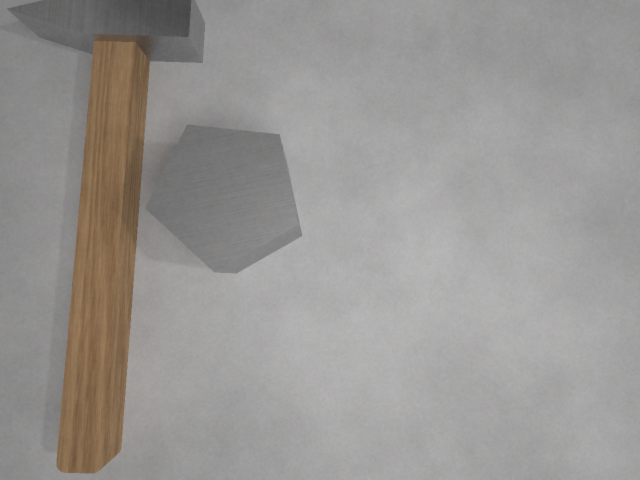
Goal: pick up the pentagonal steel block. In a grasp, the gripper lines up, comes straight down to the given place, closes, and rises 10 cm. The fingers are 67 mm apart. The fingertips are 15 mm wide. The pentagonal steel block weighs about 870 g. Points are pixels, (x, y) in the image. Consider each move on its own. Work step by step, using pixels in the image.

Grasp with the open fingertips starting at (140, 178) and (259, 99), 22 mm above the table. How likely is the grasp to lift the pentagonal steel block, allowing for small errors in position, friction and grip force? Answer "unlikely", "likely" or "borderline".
Way in: clear.
The fingers overlap it by 21 mm from their tips.
They meet a corner or a slope.
That's too steep for friction to hold.
Answer: unlikely

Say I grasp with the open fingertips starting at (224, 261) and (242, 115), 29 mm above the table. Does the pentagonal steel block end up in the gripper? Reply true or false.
Way in: a finger hits the pentagonal steel block at (201, 259).
Answer: false
